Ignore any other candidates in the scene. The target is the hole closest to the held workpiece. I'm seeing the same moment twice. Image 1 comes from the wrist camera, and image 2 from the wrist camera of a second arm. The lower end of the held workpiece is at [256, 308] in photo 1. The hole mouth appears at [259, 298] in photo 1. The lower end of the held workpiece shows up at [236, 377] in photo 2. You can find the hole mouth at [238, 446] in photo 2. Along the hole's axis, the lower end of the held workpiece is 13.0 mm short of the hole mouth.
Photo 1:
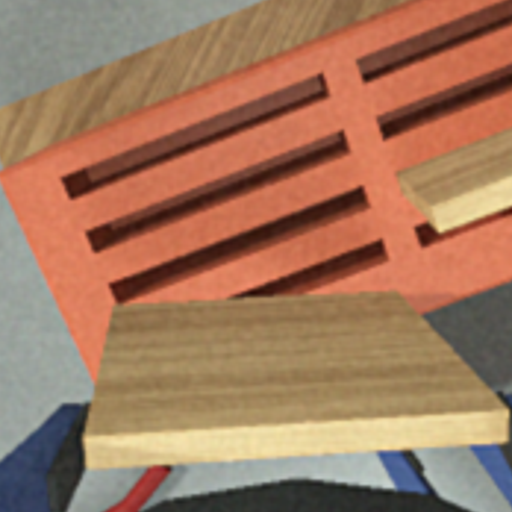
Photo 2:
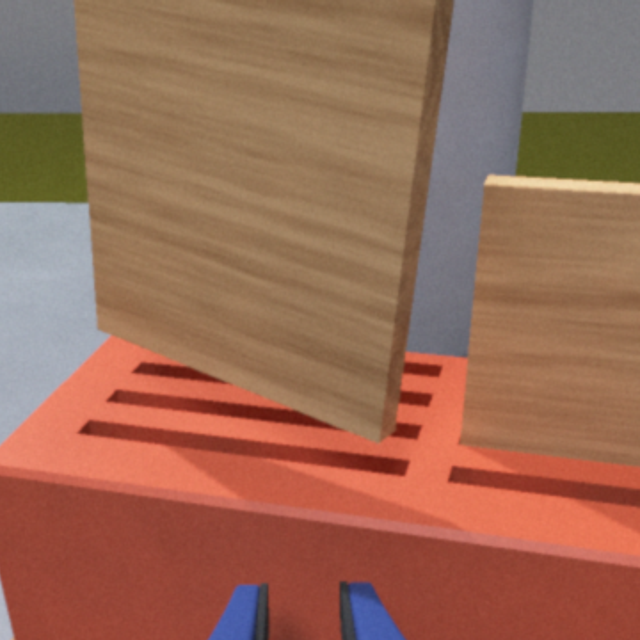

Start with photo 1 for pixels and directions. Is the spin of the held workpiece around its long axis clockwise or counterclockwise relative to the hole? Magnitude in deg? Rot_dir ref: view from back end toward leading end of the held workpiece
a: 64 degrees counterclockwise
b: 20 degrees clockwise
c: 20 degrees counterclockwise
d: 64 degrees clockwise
b
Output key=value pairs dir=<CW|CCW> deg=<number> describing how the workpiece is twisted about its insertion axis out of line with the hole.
dir=CW deg=20
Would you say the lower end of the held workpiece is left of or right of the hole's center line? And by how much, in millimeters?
Left, 1 mm
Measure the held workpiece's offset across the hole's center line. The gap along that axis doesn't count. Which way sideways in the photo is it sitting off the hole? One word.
left
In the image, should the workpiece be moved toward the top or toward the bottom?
Bottom
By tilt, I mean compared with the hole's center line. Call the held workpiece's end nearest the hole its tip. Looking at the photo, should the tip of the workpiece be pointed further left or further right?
It should be pointed further right.
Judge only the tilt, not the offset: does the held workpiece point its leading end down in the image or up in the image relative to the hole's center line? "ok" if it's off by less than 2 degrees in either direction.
ok
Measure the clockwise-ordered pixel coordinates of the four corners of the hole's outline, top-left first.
[130, 334], [382, 238], [390, 260], [139, 356]
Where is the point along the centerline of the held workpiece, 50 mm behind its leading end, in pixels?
[281, 382]
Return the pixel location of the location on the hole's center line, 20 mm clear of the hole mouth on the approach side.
[259, 322]
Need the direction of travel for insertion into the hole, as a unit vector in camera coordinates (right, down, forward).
[-0.02, -0.29, 0.96]
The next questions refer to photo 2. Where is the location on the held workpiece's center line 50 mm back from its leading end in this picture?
[243, 65]
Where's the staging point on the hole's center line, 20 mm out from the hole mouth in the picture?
[233, 343]
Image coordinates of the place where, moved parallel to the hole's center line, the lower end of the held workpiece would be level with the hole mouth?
[239, 443]
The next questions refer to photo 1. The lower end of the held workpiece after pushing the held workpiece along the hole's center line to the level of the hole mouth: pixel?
[256, 293]
